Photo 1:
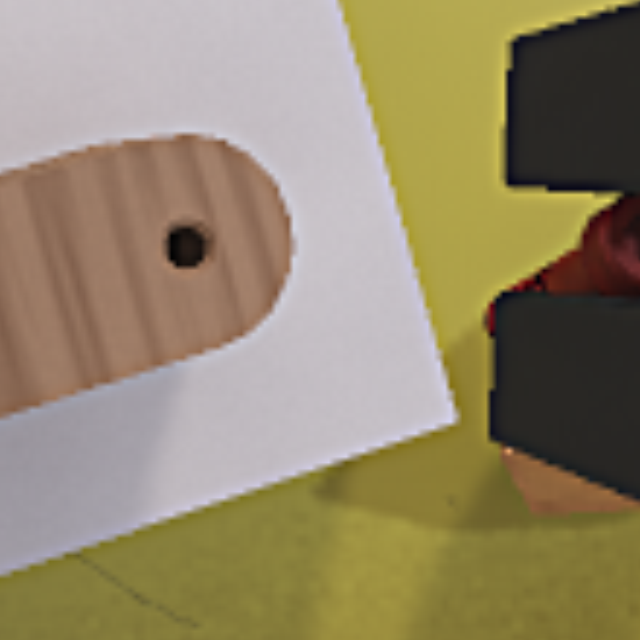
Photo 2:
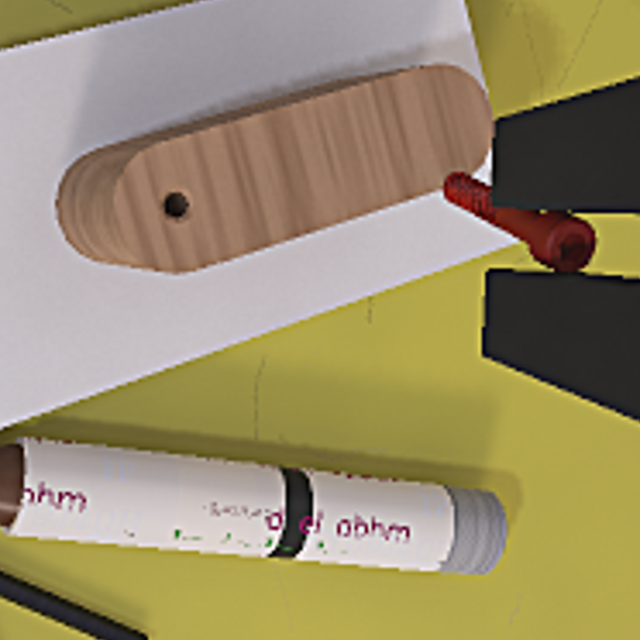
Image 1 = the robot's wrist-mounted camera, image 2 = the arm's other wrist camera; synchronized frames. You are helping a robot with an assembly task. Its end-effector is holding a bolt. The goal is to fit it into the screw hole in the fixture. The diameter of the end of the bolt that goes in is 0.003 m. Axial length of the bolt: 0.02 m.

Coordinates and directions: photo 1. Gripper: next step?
Swing the bolt's back end 14.2 degrees down in the image, pivoting on its tip. Move the bolt 0.8 mm left and 2.2 mm up in the image. Then push it straight in.
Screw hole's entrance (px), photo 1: (187, 248)
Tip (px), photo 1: (509, 321)
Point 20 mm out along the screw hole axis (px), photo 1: (241, 253)
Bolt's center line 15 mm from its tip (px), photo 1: (613, 259)
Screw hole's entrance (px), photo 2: (177, 204)
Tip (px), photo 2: (456, 186)
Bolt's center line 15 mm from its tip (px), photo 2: (543, 232)
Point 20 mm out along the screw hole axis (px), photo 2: (228, 206)
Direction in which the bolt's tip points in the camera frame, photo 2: [-0.41, -0.27, 0.87]
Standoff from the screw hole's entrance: 79.9 mm
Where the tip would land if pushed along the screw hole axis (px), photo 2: (172, 188)
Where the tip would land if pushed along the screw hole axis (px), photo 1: (197, 274)
